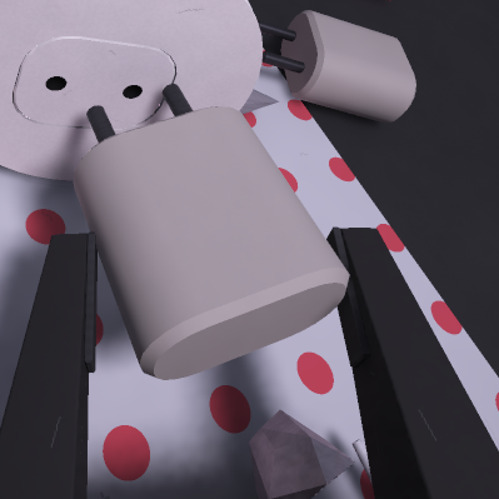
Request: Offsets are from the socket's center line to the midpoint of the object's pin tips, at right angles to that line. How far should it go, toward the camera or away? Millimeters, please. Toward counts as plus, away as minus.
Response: +3.5 mm
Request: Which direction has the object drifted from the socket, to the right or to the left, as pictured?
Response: It has drifted to the right.
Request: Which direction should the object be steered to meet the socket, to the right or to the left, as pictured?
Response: It should be steered to the left.
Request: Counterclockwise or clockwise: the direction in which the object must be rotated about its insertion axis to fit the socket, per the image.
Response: clockwise
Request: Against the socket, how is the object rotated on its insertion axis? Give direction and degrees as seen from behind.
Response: Anticlockwise 21°
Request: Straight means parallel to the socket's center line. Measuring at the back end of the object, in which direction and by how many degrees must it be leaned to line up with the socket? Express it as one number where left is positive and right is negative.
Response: +10°
